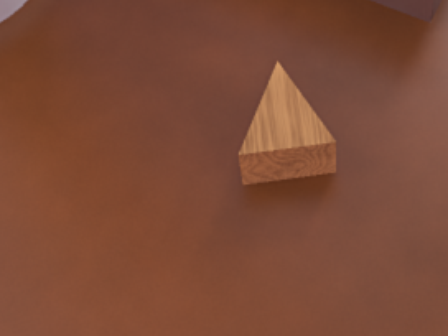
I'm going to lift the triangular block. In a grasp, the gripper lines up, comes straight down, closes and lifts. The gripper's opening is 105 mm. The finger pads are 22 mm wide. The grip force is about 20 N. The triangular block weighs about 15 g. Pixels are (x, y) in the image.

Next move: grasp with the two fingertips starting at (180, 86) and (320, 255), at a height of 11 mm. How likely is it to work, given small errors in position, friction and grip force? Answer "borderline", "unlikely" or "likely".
borderline
